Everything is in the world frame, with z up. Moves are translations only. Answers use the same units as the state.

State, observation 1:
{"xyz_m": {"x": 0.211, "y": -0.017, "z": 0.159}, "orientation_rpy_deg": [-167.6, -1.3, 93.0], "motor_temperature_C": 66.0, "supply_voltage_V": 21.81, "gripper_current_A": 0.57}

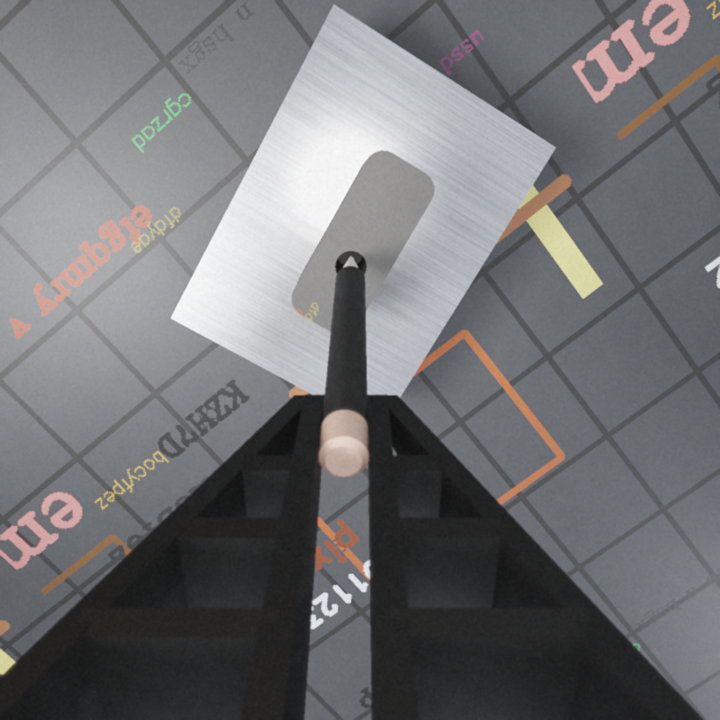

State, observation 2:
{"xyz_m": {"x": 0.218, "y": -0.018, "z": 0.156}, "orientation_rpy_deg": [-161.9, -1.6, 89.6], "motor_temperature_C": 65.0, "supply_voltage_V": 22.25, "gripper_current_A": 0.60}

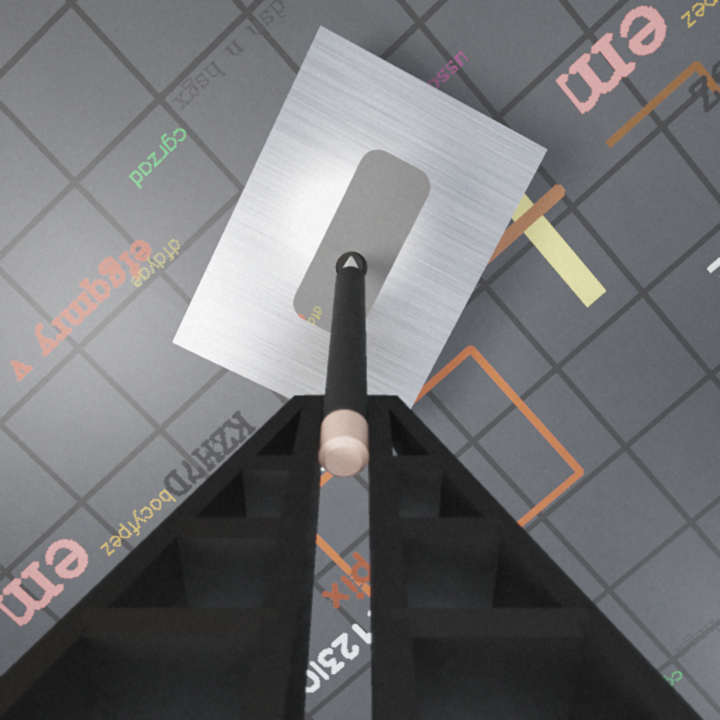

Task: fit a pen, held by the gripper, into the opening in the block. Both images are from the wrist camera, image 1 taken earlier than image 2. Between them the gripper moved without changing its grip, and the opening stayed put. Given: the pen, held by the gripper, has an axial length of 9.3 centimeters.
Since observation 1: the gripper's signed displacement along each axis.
{"x": 0.007, "y": -0.001, "z": -0.003}
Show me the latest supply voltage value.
22.25 V
